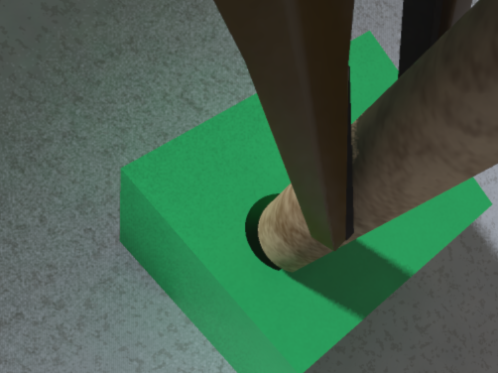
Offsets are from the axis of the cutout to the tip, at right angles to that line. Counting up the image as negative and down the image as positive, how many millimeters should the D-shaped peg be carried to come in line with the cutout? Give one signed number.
-1.3 mm

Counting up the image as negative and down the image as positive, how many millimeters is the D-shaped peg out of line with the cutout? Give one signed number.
+1.3 mm

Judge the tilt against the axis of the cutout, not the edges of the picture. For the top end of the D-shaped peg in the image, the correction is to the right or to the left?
left

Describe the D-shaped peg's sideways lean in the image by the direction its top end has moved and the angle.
Right, 3°

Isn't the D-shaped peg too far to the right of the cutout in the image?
Yes

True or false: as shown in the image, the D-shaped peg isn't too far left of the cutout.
True

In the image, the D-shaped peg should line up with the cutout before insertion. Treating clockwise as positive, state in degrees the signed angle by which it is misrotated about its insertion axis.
-9°

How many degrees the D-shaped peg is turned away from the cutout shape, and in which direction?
9° counterclockwise

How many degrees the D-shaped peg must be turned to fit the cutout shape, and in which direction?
9° clockwise

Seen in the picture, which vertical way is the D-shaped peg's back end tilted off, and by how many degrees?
Down, 5°

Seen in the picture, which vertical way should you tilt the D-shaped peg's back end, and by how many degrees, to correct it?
Up, 5°

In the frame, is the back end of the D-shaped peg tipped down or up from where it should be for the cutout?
down
